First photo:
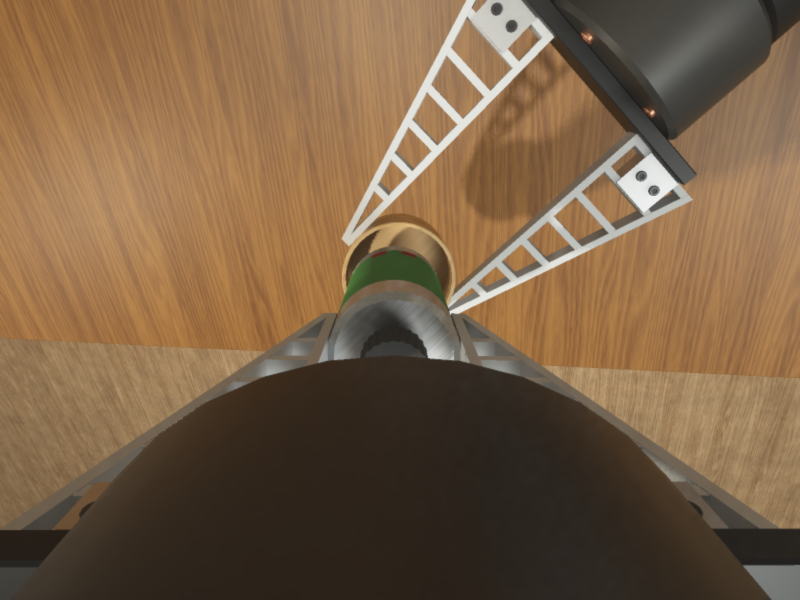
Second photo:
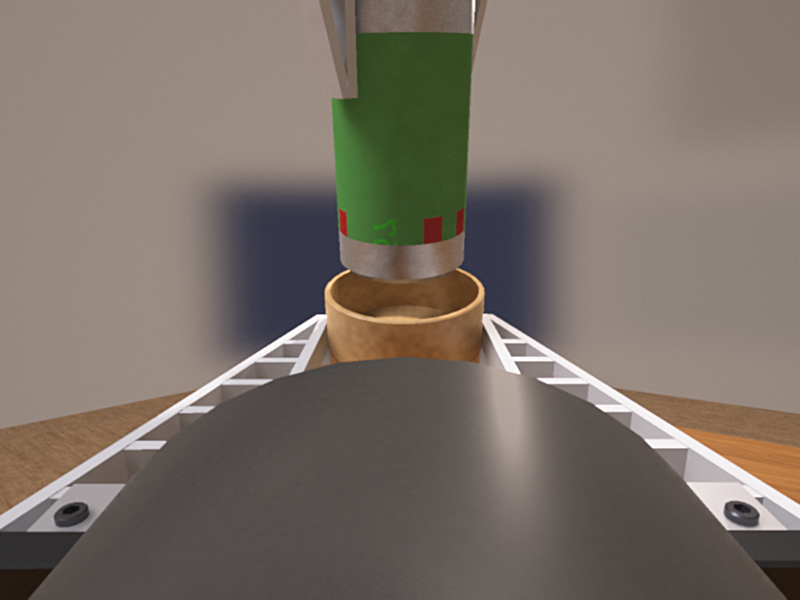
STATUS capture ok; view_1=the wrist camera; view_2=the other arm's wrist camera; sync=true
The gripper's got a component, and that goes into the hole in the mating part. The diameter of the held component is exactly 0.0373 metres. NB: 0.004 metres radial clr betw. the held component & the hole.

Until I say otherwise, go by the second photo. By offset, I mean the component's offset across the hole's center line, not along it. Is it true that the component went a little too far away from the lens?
Yes

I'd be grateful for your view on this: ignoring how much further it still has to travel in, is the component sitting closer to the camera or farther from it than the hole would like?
farther

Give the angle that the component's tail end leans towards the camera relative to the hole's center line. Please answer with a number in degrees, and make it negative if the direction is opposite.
0

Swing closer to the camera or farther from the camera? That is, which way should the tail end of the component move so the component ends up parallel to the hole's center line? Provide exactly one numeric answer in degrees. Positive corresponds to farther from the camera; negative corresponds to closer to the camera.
0

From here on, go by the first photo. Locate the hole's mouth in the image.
(398, 279)

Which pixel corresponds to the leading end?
(394, 289)

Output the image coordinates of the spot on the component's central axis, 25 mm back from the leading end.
(394, 306)

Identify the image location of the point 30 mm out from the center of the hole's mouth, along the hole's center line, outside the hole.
(399, 297)

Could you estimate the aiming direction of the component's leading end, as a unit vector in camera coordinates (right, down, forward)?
[-0.01, -0.27, 0.96]

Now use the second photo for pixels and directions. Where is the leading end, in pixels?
(402, 262)

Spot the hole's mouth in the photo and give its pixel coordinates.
(404, 287)

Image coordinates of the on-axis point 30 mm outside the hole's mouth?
(404, 189)

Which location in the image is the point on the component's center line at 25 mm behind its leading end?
(401, 180)

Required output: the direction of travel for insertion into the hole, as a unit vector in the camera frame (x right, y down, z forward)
[0.01, 0.91, 0.42]

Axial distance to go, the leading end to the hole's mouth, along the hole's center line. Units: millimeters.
6.7 mm

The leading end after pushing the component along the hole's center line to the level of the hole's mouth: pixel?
(402, 283)

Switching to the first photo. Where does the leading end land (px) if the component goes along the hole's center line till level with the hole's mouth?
(394, 286)

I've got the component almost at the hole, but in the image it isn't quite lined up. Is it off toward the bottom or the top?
bottom

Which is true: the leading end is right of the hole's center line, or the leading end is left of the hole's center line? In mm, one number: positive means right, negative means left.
-1.9
